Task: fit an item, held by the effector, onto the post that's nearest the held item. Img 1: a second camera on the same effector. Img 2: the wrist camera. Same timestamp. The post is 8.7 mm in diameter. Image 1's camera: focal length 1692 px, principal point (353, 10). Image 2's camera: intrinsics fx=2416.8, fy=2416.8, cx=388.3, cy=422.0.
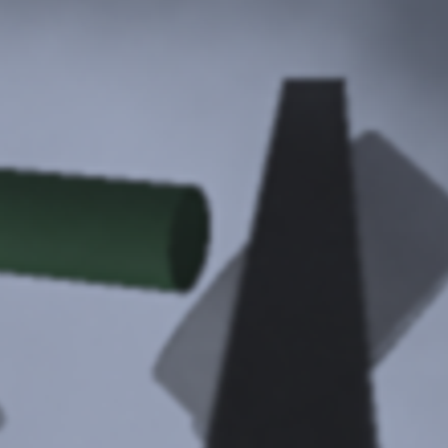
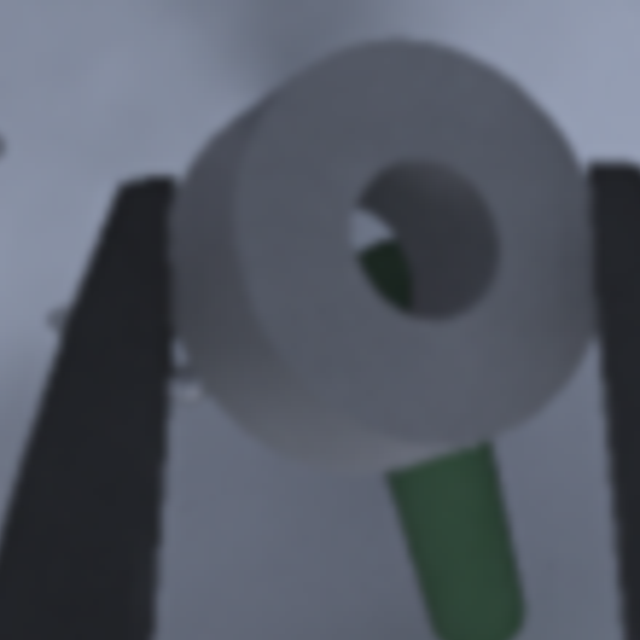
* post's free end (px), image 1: (190, 239)
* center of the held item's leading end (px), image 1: (265, 252)
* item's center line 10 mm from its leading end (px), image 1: (364, 342)
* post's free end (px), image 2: (396, 292)
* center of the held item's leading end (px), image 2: (343, 281)
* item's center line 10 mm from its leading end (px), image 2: (415, 245)
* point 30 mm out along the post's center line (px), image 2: (330, 29)
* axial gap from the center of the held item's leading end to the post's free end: 8.0 mm
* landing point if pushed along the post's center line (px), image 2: (361, 340)
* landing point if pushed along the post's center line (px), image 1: (168, 242)
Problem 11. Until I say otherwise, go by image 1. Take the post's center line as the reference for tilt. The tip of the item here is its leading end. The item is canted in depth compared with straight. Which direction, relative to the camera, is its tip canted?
Toward the camera
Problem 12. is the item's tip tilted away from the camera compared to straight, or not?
no
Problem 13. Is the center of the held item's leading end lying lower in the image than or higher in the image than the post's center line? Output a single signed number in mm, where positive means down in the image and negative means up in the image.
0.4
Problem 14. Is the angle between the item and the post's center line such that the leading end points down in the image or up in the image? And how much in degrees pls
35.8 deg up
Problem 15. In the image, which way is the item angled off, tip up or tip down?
Tip up
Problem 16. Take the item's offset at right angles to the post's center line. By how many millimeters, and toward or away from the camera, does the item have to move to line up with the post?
4.3 mm away from the camera.
